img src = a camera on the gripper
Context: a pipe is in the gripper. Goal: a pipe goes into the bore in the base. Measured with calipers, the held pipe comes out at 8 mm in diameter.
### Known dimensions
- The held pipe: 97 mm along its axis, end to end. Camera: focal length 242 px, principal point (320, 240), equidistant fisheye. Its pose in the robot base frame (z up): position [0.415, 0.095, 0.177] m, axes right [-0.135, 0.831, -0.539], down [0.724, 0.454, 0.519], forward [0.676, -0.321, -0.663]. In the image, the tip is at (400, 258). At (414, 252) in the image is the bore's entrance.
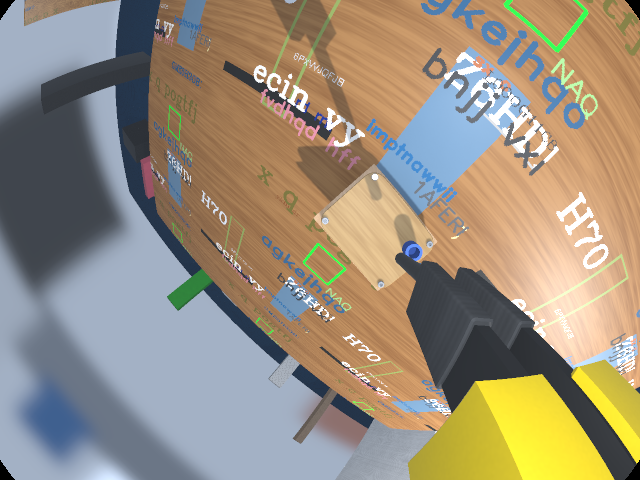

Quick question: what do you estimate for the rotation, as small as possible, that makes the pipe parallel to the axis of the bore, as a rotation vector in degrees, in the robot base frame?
[-1, 6, -2]

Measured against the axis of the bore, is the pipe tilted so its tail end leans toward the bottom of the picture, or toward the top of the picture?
Up

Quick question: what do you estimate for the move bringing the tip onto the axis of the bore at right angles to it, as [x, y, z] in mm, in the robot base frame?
[-3.5, 10.4, -5.7]

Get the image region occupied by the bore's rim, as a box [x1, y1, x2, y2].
[408, 246, 419, 258]

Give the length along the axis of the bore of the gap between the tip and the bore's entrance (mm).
12.7 mm

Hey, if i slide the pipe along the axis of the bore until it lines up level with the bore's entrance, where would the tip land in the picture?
(397, 253)

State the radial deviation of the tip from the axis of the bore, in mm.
12.3 mm
